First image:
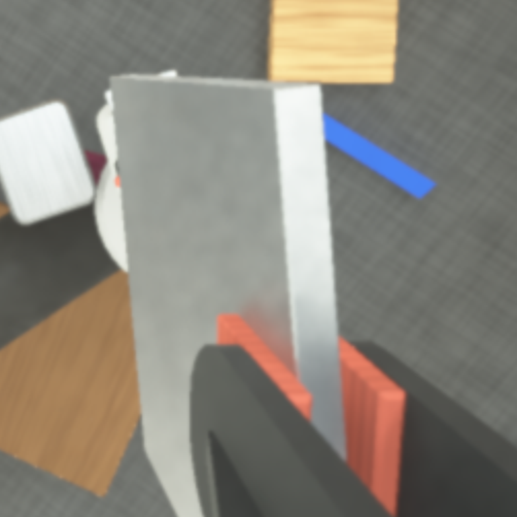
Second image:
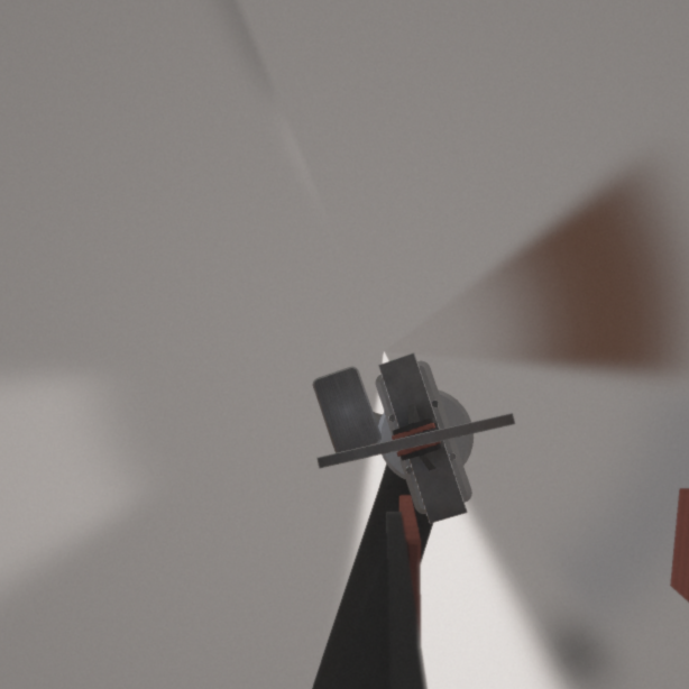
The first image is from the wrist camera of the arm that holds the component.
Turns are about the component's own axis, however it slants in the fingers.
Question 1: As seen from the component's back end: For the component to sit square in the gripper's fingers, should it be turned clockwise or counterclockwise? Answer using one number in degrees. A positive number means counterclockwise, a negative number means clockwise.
-5

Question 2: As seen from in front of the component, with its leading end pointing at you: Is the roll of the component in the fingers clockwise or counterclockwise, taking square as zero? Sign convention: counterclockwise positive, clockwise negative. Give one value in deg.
-5

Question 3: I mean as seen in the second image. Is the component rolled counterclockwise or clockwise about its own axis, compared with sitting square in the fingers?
clockwise

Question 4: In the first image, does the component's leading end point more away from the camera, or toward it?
away
